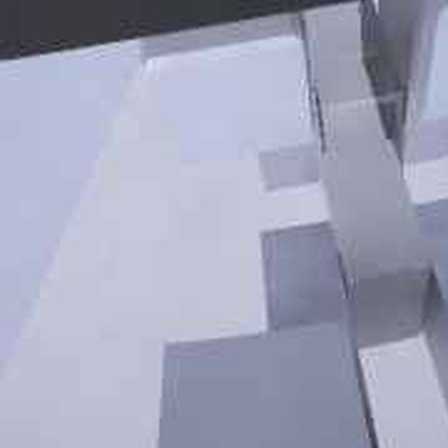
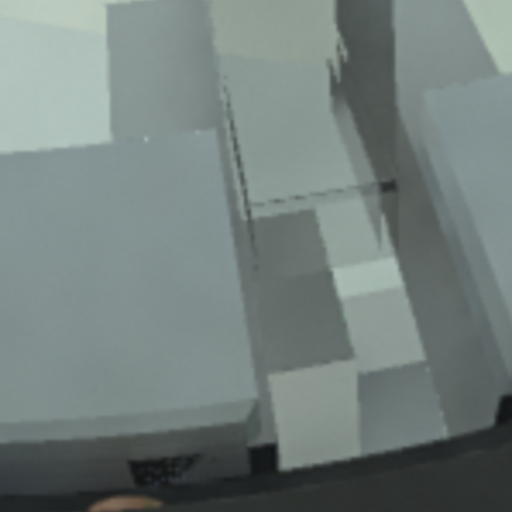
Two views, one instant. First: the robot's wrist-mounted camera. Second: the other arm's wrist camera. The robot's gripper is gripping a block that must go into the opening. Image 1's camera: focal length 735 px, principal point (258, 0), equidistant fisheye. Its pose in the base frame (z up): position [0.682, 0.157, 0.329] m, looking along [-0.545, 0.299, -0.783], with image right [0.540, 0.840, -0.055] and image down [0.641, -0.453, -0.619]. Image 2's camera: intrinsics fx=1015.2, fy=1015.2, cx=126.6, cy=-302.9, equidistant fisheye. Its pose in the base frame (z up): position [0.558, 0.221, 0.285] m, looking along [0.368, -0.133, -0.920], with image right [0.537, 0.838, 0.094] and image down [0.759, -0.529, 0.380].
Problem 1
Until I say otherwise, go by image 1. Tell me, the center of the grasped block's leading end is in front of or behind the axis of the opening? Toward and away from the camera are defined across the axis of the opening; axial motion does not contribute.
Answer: in front
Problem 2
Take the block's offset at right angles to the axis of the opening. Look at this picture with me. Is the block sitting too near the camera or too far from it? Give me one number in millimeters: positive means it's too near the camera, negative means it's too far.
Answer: +5.1 mm
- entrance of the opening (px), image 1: (362, 156)
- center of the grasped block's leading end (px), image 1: (355, 192)
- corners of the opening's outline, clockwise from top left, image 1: (322, 114), (397, 100), (395, 191), (331, 204)
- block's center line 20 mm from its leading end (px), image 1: (386, 307)
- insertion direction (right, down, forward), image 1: [-0.11, -0.64, 0.76]
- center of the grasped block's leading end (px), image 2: (283, 286)
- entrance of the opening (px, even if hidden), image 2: (298, 185)
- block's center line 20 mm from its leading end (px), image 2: (295, 393)
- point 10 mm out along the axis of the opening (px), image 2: (303, 251)
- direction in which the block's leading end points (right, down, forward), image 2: [-0.16, -0.96, -0.21]
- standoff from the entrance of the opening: 10.2 mm
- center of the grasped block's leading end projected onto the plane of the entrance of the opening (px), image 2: (277, 218)
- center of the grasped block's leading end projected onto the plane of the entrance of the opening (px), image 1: (343, 142)
